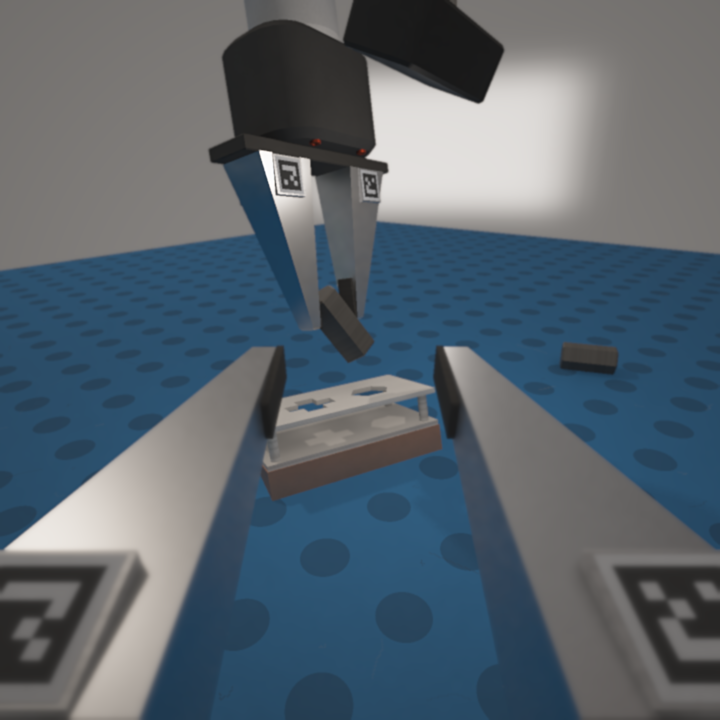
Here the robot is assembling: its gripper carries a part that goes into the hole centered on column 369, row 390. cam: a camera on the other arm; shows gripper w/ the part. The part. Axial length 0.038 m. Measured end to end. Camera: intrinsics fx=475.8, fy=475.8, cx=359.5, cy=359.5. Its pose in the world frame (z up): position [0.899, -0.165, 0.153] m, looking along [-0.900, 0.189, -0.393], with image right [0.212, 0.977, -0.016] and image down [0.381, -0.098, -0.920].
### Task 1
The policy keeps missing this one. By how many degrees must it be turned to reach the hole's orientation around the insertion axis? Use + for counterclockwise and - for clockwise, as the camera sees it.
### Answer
-18°

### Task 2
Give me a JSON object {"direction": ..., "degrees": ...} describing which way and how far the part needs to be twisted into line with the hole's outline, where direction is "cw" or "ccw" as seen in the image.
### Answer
{"direction": "cw", "degrees": 18}

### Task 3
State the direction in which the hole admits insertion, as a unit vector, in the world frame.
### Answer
[0.25, 0.06, -0.97]

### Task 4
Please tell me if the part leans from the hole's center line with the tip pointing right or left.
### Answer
right

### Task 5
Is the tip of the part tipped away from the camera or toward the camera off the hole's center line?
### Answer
away

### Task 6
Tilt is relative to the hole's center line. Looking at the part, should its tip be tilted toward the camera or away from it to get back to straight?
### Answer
toward

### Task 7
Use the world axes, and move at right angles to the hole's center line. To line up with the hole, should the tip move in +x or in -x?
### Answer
-x

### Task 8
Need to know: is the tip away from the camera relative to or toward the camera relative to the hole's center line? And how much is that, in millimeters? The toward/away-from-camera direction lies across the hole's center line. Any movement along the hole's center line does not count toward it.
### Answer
Hard to tell from this view: probably between 16 mm toward and 6 mm toward. A closer look or another angle would help.

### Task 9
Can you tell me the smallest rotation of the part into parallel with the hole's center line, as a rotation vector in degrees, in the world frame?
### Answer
[-30, -12, -8]

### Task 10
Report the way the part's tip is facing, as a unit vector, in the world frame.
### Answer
[0.00, 0.56, -0.83]

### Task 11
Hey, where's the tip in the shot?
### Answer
(359, 350)

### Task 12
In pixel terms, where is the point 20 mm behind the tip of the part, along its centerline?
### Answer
(337, 323)

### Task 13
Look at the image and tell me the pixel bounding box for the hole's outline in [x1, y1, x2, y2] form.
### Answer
[351, 386, 386, 396]

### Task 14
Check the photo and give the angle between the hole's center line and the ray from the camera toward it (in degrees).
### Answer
76

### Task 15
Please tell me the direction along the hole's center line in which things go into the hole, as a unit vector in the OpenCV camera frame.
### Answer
[0.12, 0.98, 0.17]

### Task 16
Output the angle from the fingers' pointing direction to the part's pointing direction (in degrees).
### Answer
34

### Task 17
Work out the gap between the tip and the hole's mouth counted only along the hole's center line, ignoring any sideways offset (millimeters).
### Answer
26

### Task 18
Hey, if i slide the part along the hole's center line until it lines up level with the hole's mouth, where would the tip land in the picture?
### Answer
(365, 397)

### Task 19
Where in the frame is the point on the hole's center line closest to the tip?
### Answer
(363, 346)

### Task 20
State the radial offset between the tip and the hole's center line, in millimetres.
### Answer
13
